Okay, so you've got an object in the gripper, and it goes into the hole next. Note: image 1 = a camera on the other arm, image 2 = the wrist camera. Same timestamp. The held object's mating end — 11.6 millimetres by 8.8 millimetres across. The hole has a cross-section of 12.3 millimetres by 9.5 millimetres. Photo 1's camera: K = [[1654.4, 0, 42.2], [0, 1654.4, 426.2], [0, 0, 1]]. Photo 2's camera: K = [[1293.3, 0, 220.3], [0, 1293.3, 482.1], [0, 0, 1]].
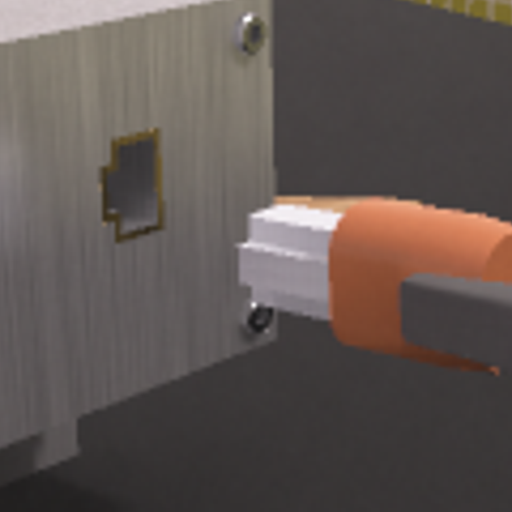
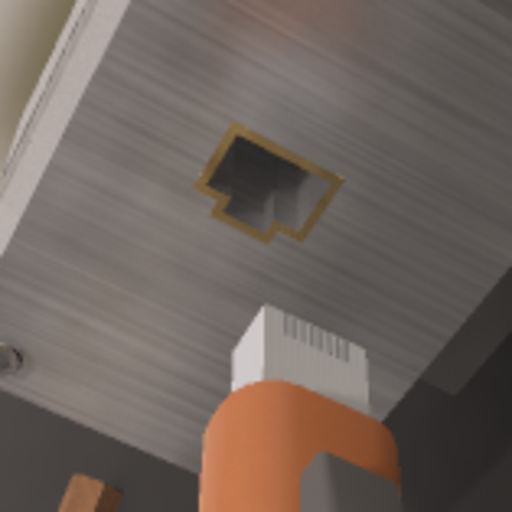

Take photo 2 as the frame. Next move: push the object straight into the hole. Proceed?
No. Move the object 3.4 mm to the left and 4.7 mm toward the viewer. Then push it straight in.
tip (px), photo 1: (265, 253)
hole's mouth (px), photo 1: (137, 185)
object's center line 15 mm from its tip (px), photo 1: (359, 271)
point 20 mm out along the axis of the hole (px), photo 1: (245, 204)
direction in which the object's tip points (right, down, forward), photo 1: [-0.67, -0.22, 0.71]
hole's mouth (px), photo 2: (268, 183)
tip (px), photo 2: (299, 348)
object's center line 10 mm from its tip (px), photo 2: (300, 410)
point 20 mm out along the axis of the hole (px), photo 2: (266, 281)
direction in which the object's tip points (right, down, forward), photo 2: [0.04, -0.67, 0.74]
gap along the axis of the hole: 25.3 mm
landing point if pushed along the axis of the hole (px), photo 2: (298, 219)
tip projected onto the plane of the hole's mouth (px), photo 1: (128, 226)
